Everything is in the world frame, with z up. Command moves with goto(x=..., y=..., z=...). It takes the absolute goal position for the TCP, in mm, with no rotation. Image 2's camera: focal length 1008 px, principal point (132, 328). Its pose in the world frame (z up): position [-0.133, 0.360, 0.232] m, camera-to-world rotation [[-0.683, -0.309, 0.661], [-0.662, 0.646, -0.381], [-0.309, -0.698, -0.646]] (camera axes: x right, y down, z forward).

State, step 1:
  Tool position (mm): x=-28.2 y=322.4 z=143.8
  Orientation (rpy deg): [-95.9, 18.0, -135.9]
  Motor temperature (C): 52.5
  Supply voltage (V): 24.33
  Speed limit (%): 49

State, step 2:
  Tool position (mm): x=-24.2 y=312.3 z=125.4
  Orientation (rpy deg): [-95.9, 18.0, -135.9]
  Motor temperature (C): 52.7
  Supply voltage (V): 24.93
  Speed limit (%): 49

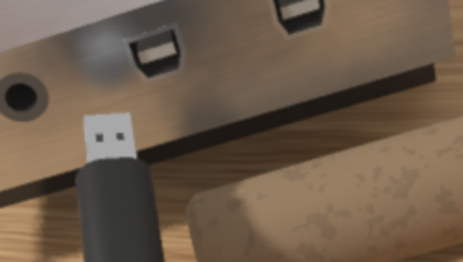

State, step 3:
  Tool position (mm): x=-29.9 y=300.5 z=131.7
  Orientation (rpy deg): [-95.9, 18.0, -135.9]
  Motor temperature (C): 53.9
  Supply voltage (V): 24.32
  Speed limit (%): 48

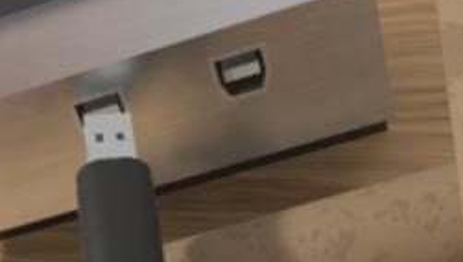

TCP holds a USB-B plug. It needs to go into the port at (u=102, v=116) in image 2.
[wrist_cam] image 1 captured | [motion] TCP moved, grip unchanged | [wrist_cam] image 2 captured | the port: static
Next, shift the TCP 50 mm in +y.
goto(x=-29.9, y=350.5, z=131.7)
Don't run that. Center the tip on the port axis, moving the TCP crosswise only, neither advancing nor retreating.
goto(x=-29.1, y=301.3, z=130.6)
